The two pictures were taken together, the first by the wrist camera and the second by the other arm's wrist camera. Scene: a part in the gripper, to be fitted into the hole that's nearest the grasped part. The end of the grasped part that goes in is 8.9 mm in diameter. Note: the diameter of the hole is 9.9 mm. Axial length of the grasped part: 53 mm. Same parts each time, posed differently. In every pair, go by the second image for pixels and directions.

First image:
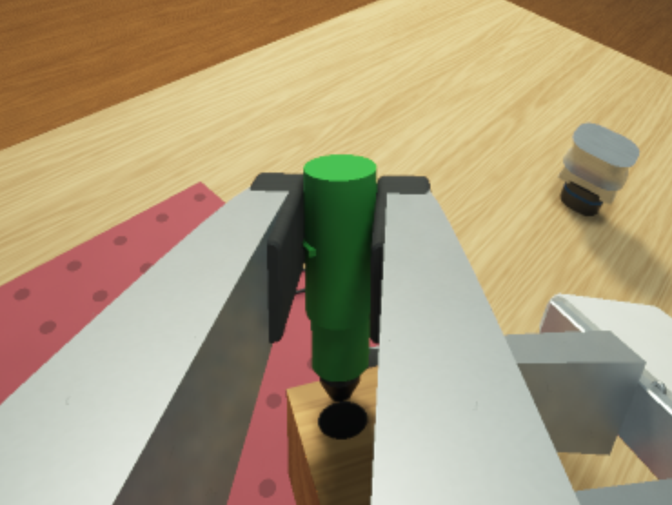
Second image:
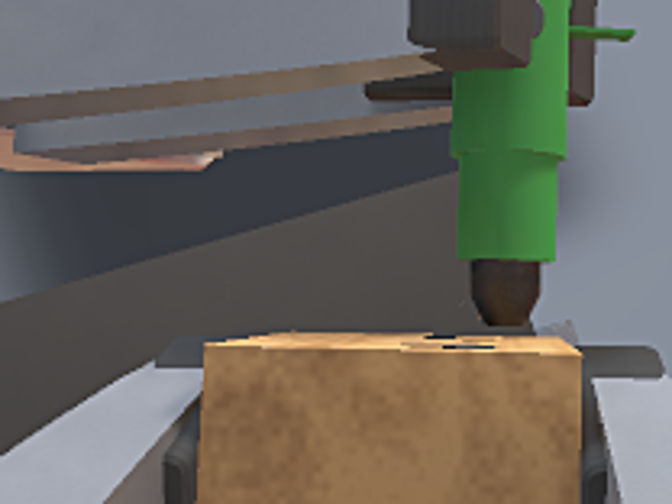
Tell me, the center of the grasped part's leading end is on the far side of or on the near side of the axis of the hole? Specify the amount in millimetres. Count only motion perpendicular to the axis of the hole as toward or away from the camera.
Near side, 1 mm

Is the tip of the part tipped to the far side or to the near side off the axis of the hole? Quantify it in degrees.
0°

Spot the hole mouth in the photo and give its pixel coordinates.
[459, 338]

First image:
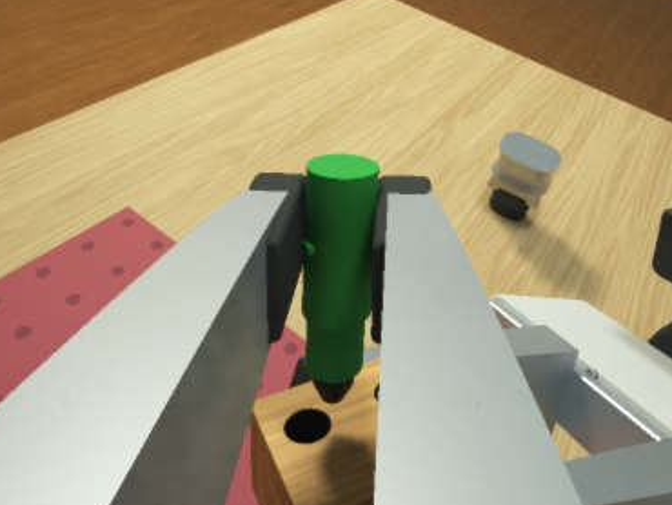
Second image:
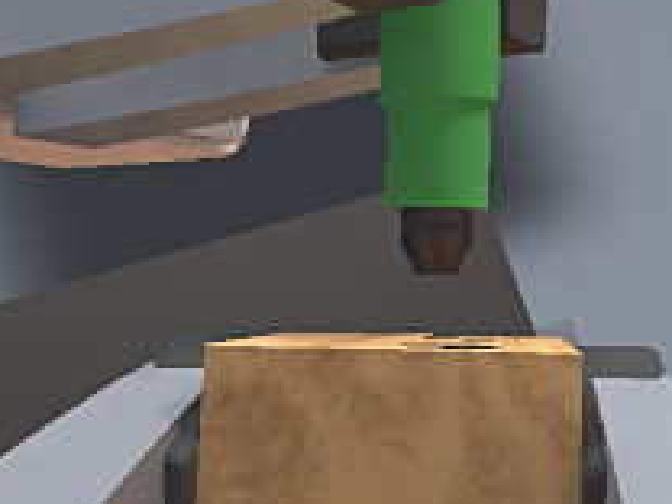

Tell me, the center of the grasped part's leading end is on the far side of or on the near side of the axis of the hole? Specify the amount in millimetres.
Near side, 5 mm

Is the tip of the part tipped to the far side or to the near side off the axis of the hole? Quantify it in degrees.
Far side, 2°

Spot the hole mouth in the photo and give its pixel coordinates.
[459, 338]

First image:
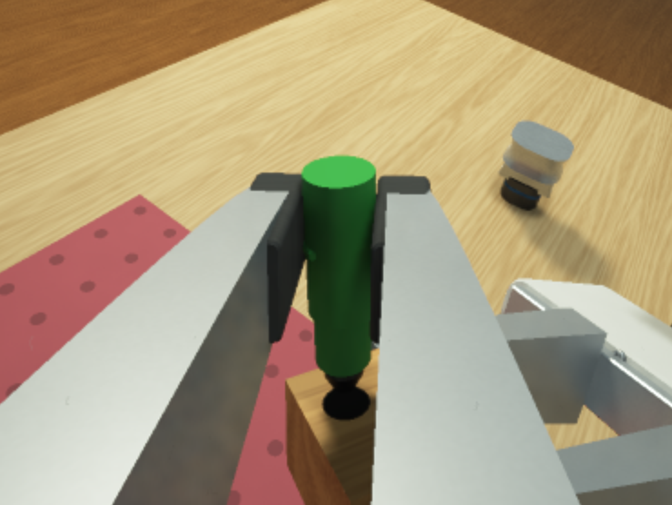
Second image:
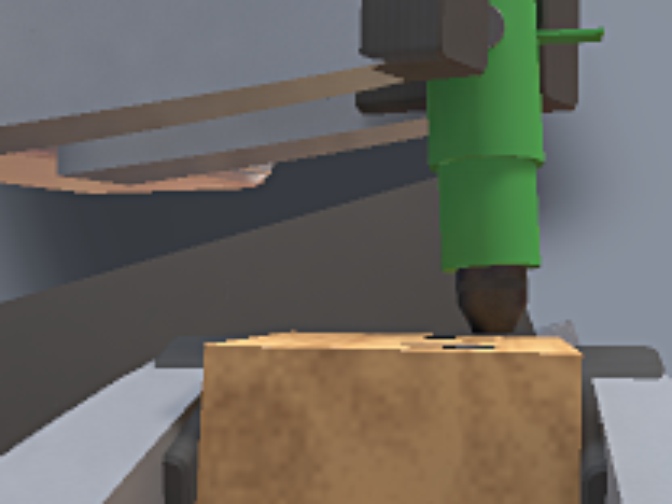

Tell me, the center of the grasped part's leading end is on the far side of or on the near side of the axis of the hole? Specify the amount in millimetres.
Near side, 2 mm

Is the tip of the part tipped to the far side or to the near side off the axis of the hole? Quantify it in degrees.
Near side, 4°

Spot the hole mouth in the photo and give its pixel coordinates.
[459, 338]
